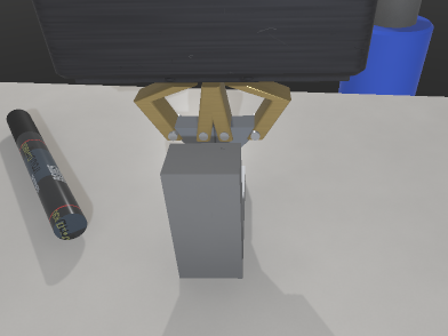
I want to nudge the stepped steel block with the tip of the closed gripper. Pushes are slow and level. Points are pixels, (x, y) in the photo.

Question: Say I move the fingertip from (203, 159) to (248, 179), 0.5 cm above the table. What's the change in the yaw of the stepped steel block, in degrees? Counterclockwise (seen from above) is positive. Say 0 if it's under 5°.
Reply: -14

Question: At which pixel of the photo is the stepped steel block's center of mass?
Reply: (212, 209)
